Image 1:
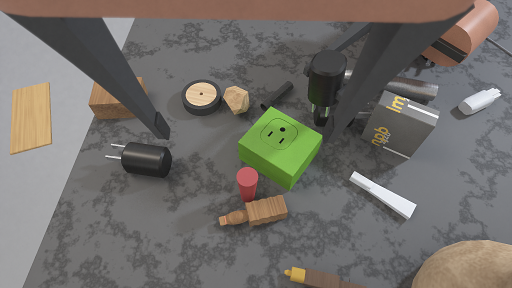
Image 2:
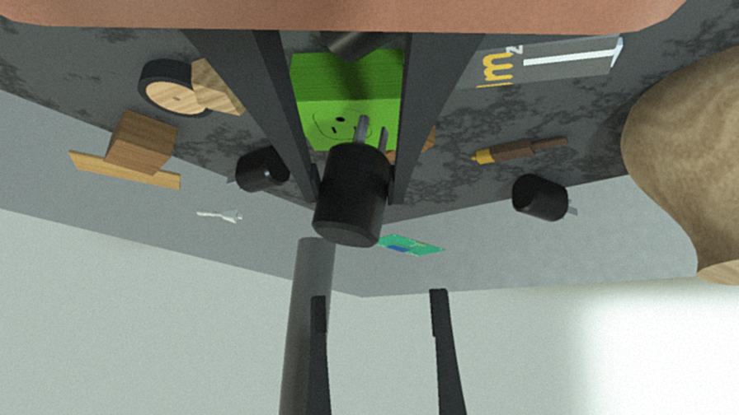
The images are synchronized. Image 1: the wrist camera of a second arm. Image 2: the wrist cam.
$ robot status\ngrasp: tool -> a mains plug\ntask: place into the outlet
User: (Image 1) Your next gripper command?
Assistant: Swing the mains plug's tail end 6° to the right, pivoting on its leading end. Roll it 8° clockwise, as seen from its tail end. Shift the mains plug 34 mm to the left and 23 mm toward the viewer. Then guide it straight in.
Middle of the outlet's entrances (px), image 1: x=279, y=133
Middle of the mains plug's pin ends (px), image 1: x=322, y=108
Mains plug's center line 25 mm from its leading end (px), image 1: x=325, y=88
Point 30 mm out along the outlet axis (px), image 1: x=281, y=113
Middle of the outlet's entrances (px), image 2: x=342, y=125
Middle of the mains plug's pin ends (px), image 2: x=368, y=123
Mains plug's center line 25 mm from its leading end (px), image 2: x=358, y=174
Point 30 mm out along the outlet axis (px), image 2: x=336, y=175
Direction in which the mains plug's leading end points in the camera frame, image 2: [0.19, -0.93, 0.31]
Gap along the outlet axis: 20 mm
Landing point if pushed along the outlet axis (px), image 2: x=372, y=86
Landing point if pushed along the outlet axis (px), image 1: x=318, y=121
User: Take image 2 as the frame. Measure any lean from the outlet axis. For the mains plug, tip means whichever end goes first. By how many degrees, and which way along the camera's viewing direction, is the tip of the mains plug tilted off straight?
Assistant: 2° toward the camera
